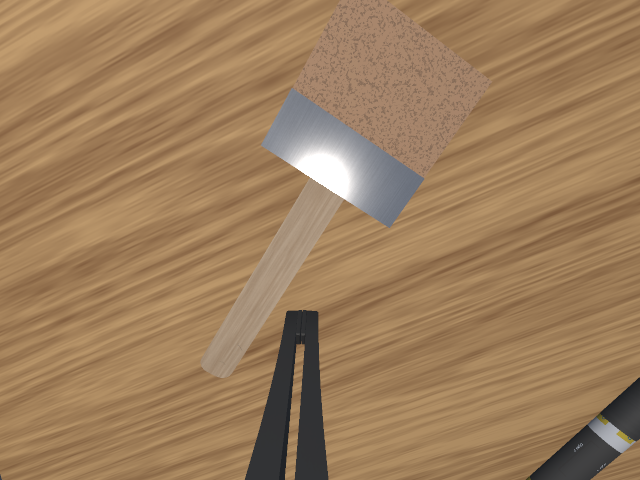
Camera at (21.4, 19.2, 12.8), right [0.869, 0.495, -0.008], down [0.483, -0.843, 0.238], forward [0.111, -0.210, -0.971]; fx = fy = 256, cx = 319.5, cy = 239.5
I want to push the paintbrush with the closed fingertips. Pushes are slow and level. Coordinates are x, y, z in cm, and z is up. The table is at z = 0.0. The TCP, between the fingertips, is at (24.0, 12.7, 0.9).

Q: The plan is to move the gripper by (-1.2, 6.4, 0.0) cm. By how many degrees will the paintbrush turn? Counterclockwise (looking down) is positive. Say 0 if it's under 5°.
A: 0

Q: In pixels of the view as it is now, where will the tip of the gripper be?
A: (347, 195)

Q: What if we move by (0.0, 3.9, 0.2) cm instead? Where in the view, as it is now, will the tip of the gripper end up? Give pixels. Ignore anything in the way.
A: (341, 253)

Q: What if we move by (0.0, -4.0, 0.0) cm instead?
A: (267, 371)
